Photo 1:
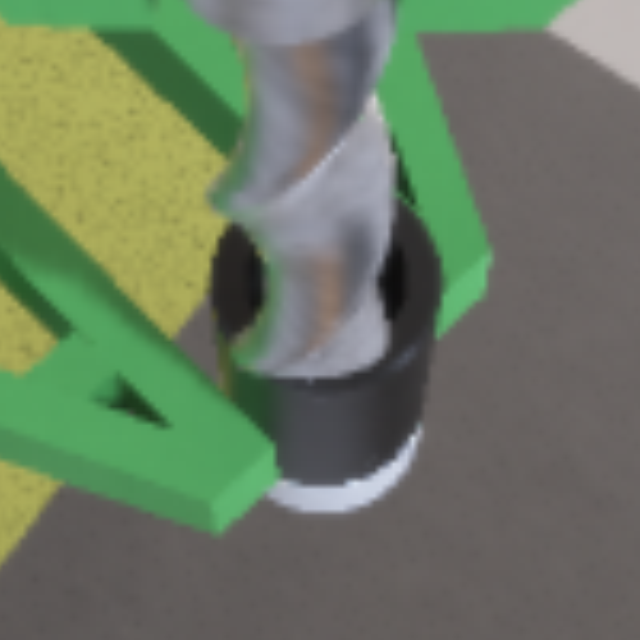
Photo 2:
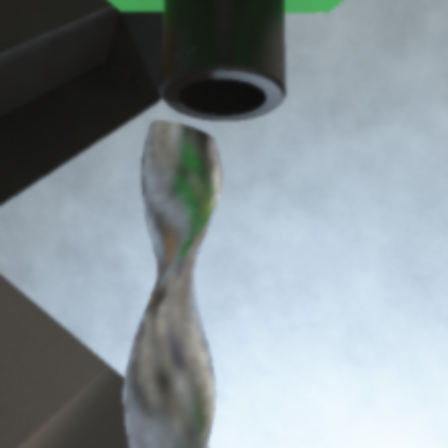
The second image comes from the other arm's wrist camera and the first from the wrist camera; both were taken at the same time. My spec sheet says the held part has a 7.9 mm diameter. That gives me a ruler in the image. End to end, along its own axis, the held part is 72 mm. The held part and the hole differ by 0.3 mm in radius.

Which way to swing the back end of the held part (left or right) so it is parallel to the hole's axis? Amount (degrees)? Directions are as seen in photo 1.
1° right
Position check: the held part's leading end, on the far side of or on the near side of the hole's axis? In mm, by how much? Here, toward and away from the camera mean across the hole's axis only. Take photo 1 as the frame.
4.5 mm to the near side
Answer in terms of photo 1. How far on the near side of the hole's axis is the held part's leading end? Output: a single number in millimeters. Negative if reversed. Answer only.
4.5
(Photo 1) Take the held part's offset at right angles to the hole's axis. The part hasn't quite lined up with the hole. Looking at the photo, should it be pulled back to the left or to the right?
It should be pulled back to the right.
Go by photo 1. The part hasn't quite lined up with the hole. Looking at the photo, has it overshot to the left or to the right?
It has overshot to the left.
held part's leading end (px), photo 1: (308, 345)
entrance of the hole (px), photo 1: (326, 278)
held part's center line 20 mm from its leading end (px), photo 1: (299, 187)
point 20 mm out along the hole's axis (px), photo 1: (330, 114)
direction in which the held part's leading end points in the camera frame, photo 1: [0.04, 0.28, 0.96]
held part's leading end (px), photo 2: (184, 132)
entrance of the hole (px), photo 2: (222, 98)
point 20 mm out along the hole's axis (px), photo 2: (219, 312)
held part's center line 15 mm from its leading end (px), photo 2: (175, 287)
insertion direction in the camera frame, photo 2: [0.01, -0.93, 0.37]
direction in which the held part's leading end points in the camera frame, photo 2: [0.03, -0.92, 0.38]
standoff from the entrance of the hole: 2.6 mm
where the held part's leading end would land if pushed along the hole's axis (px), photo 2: (184, 109)
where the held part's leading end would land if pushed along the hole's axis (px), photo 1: (308, 361)
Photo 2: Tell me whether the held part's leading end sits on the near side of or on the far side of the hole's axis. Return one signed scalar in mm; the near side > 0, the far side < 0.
-2.8
